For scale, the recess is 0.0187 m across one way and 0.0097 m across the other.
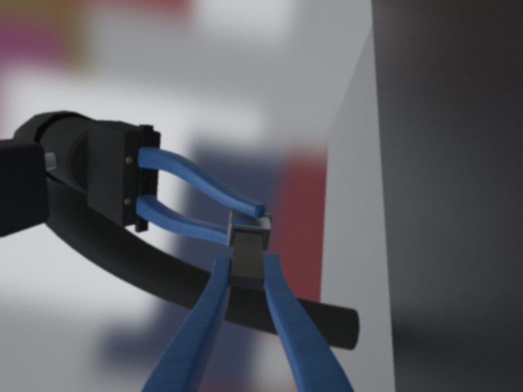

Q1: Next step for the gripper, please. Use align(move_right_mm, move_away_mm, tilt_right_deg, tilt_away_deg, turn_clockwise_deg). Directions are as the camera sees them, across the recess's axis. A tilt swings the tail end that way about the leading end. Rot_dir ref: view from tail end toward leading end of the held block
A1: align(0.7, 1.0, 0, 0, 0)
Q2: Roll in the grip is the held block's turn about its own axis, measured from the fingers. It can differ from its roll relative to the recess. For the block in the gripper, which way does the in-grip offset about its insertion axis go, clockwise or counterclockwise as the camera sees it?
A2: clockwise
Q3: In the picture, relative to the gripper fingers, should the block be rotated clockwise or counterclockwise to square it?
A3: It should be rotated counterclockwise.
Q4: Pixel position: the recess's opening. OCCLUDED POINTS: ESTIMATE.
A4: (249, 237)
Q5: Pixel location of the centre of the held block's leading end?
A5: (247, 238)
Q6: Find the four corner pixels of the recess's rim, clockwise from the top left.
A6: (233, 228), (266, 232), (263, 247), (231, 243)
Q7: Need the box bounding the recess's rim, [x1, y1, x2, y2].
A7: [231, 228, 266, 247]
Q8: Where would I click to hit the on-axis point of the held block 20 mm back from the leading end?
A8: (247, 254)
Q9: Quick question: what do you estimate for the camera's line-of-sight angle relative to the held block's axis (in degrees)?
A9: 24
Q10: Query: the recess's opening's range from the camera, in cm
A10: 19.1 cm
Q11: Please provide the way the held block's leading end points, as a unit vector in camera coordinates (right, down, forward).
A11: [-0.03, -0.28, 0.96]
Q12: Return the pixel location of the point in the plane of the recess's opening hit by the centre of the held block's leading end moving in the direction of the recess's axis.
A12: (247, 236)
